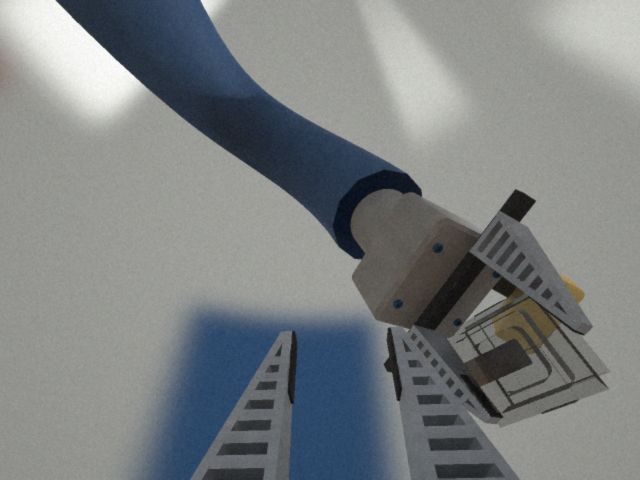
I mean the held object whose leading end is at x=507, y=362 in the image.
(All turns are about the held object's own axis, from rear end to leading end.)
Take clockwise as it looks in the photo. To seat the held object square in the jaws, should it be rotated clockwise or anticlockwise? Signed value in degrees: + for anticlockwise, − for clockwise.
19
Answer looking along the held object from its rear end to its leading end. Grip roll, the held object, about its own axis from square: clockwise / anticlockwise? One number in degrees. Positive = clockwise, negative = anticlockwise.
-19
